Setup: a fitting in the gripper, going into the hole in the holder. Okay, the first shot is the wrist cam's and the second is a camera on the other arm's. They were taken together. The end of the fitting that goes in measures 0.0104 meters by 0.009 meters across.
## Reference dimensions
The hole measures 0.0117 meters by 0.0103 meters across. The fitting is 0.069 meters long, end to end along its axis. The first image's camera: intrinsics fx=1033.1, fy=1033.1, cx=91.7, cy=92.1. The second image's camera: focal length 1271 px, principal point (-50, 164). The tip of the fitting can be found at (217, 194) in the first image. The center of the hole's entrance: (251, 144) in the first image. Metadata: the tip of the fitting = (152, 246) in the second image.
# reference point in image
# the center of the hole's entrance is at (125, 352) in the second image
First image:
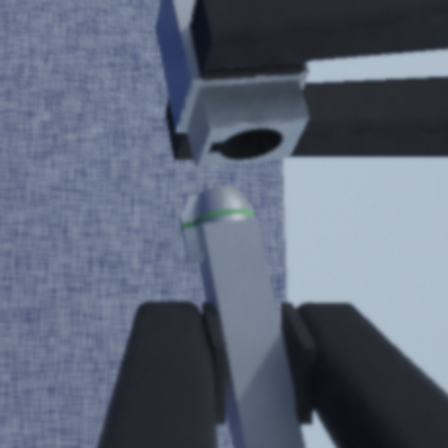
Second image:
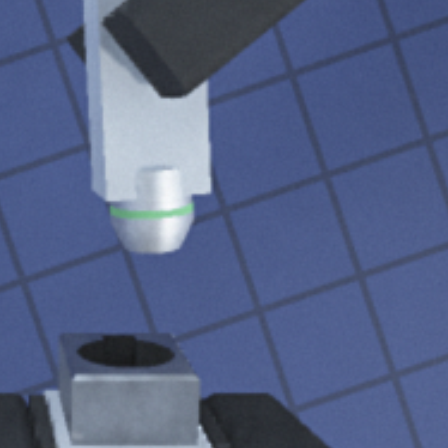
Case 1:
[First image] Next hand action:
Swing the fitting's rear end 4° to the near side, pivoting on its tip. Twist it 5° clockwise, as seen from its rear end. Shift the fitting 6.5 mm right and 6.1 mm to the far side. Then guide it straight in.

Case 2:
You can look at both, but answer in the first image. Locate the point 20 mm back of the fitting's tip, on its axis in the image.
(244, 329)

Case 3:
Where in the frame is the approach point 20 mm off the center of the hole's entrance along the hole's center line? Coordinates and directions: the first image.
(280, 265)

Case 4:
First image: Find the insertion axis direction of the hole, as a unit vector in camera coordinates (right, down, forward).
[-0.13, -0.85, 0.52]

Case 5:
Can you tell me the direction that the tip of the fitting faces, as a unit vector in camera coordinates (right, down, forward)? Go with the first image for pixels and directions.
[-0.13, -0.88, 0.46]

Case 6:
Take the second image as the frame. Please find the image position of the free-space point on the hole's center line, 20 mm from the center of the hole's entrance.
(129, 166)

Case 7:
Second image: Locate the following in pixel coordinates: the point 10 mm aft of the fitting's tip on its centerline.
(149, 157)

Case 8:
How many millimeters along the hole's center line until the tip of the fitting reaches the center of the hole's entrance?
9.7 mm

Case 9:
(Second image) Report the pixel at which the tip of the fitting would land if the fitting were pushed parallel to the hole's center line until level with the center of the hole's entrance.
(150, 331)

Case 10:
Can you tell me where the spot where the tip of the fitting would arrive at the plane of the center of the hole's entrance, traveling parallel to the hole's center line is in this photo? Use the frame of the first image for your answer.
(204, 136)

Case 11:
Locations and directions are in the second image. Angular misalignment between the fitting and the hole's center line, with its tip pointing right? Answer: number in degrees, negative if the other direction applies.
4

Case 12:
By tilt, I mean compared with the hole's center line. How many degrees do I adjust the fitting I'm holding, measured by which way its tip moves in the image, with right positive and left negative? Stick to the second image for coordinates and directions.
-4°

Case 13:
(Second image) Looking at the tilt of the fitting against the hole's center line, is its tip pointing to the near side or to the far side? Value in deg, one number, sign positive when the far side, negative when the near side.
1
